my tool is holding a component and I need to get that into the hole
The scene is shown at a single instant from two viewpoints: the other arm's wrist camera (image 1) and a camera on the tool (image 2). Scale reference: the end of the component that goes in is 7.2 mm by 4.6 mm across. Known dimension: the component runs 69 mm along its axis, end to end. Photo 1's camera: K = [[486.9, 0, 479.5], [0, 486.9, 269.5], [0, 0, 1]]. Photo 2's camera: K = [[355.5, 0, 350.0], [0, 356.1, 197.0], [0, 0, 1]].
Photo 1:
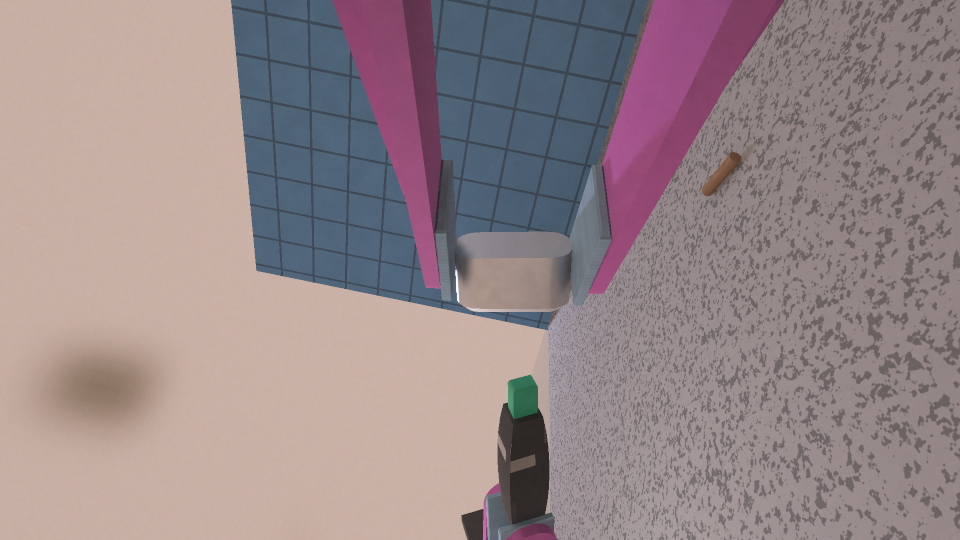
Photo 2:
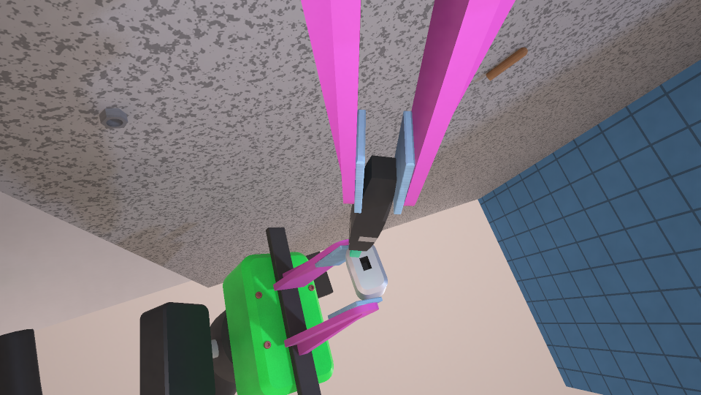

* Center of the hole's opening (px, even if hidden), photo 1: [518, 299]
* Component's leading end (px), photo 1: [522, 382]
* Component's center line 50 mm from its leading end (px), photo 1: [522, 490]
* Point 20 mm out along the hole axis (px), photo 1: [518, 361]
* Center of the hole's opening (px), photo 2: [365, 263]
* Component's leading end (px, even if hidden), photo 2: [354, 250]
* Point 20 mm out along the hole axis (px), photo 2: [367, 250]
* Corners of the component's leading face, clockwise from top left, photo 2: [350, 244], [358, 245], [358, 257], [350, 256]
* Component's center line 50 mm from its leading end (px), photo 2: [373, 198]
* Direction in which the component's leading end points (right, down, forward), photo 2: [-0.13, 0.52, 0.85]
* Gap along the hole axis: 22 mm
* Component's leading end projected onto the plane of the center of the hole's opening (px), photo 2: [353, 265]
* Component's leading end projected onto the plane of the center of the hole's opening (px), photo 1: [523, 312]

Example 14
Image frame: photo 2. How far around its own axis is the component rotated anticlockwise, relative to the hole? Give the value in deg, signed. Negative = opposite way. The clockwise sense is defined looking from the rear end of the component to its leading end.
-21

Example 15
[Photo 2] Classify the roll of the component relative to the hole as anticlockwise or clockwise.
Clockwise

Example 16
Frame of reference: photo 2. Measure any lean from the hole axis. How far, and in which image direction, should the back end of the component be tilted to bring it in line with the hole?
7° to the left

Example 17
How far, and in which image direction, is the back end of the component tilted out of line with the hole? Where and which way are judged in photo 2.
7° to the right

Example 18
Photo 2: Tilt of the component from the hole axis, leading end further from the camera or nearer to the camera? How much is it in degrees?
Nearer, 3 degrees

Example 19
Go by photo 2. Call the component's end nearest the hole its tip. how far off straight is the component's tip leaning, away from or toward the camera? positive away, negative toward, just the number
-3°

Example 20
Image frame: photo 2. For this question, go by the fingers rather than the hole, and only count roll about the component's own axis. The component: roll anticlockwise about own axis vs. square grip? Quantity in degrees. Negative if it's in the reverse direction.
0

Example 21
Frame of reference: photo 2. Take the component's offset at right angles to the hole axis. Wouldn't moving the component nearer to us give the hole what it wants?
No

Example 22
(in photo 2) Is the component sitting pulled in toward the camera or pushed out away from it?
Pulled in toward the camera, 2 mm.
